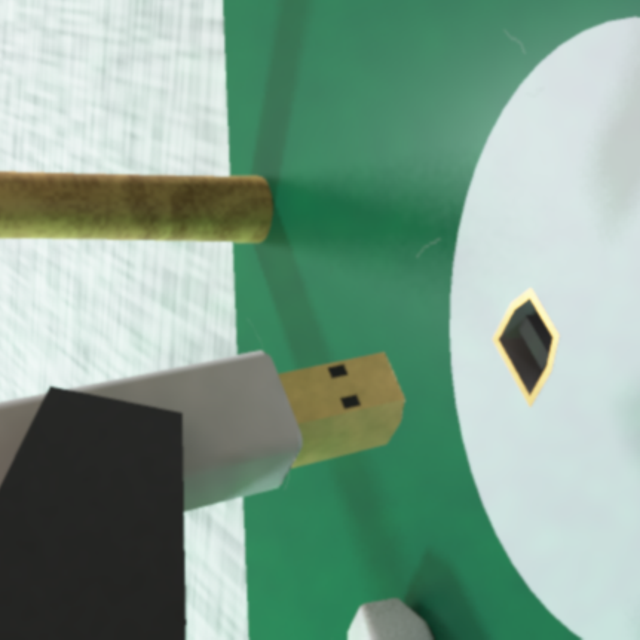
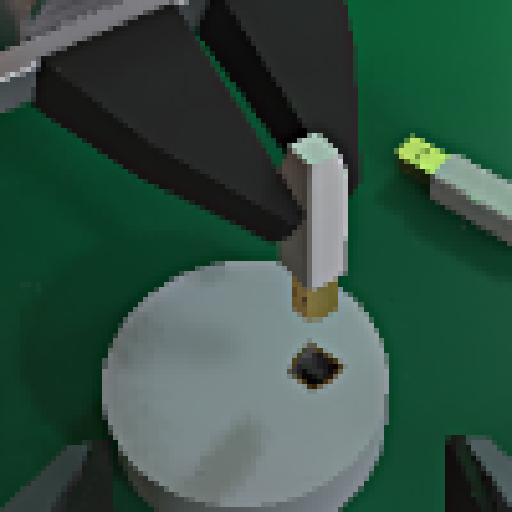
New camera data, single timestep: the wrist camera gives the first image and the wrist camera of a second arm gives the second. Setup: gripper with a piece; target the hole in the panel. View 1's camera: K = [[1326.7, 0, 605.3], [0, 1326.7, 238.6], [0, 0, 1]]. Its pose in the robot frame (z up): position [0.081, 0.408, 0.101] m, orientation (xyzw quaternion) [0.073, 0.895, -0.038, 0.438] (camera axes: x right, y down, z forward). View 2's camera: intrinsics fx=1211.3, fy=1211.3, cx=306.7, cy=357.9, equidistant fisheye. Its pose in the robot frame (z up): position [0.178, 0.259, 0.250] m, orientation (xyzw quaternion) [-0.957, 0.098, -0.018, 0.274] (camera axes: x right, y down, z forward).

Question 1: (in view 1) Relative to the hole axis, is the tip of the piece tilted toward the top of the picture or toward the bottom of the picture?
Up

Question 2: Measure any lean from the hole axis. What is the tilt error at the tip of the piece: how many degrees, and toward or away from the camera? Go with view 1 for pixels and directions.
2.5° toward the camera

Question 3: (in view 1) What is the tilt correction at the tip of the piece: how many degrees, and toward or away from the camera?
2.5° away from the camera

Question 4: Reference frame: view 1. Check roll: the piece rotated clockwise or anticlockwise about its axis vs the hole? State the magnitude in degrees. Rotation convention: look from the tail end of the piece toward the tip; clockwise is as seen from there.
11.7 deg clockwise

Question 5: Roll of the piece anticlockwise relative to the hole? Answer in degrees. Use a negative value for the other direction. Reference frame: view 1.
-11.7
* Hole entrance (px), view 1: (527, 342)
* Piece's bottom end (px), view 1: (385, 393)
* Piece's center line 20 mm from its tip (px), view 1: (193, 436)
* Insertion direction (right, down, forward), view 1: [0.79, 0.00, 0.61]
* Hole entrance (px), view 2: (314, 367)
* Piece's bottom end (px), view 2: (312, 307)
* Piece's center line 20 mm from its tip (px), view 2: (313, 240)
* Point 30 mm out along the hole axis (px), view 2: (311, 290)
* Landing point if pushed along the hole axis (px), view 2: (313, 351)
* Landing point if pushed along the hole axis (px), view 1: (527, 382)
